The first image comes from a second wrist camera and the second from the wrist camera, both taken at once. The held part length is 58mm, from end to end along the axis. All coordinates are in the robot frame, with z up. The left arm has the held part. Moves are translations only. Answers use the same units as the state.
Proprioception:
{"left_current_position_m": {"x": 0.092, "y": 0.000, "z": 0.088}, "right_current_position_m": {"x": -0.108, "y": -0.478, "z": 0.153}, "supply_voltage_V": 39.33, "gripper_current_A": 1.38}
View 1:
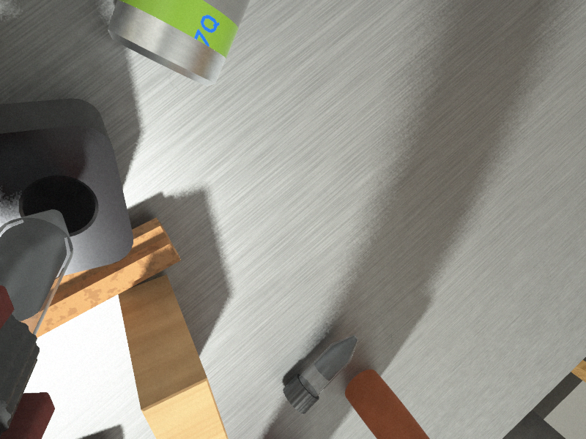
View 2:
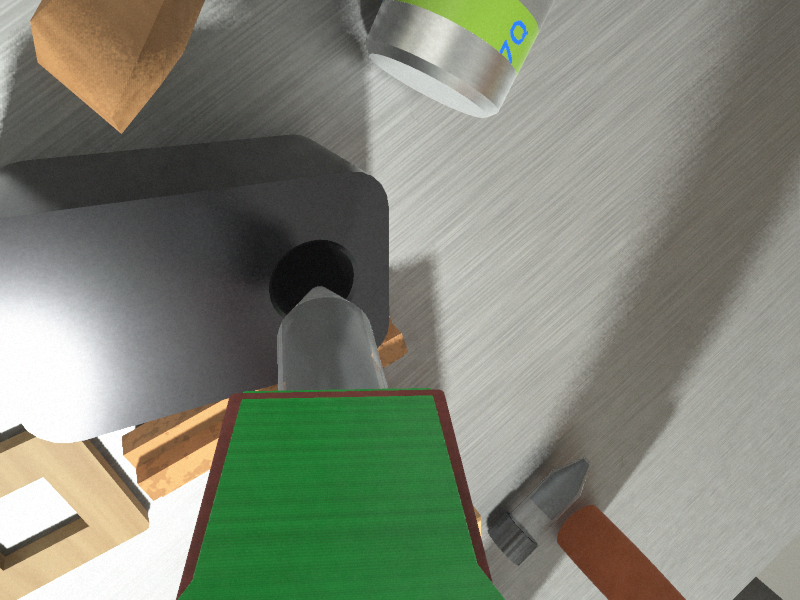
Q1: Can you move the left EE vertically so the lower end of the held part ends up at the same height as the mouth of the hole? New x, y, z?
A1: {"x": 0.092, "y": 0.000, "z": 0.082}

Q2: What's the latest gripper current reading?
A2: 1.38 A
